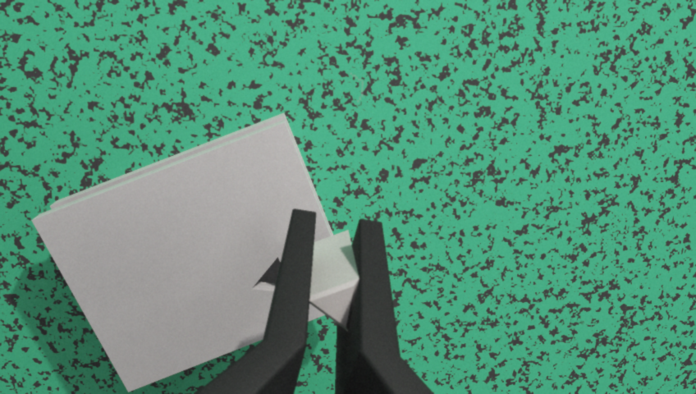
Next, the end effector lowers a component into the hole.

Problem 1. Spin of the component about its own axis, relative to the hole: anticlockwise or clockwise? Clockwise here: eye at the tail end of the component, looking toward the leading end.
Clockwise
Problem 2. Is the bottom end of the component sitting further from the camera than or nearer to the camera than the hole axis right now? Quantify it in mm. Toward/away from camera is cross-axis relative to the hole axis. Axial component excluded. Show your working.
Leading end at [330, 249], hole at [274, 279]
Gap along the axis ≈ 18.4 mm
Pushed straight in, it lands at [323, 221]
Its miss has a component of 52.9 px nearer to the camera
Scale that way ≈ 4.0 px/mm
Offset = 52.9 / 4.0 = 13.2 mm
So: 13.2 mm nearer
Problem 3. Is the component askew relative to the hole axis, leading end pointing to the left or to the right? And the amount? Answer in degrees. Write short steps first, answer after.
Leading end at [330, 249]
20 mm back along its center line: [335, 290]
If it were straight, that would be at [339, 289]
The difference has a component of 4.3 px to the left
At about 5.78 px/mm, that's 4.3 / 5.78 = 0.7 mm
Its tail end leans asin(0.7 / 20) = 2° that way, so its leading end points to the right
So: 2° right
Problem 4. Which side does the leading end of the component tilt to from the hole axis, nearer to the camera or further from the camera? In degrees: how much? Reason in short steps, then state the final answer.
If it were straight, the component would be seen about 21° from end-on
It's seen about 21° from end-on
Its tail end leans 21 - 21 = 0°
So: 0°
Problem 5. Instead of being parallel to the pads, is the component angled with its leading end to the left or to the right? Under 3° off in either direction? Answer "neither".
neither
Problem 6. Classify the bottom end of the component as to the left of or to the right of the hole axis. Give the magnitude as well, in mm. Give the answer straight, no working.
12.7 mm right
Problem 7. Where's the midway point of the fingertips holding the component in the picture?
[327, 256]
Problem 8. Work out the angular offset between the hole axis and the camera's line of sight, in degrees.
23
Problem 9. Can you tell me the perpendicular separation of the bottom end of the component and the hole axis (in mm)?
18.3
